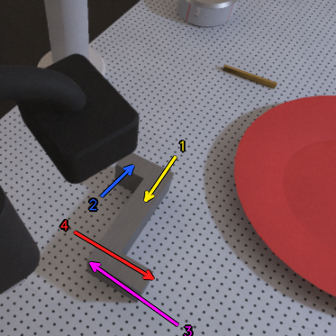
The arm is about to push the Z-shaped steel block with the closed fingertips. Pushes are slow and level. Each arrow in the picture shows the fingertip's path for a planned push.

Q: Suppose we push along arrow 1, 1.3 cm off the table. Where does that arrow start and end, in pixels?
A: From (175, 157) to (145, 200)

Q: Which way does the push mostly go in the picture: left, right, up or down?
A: down

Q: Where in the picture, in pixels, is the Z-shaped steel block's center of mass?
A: (131, 221)

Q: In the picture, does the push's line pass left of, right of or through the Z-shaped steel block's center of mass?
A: Through it

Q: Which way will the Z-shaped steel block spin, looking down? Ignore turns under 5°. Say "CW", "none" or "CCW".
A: none
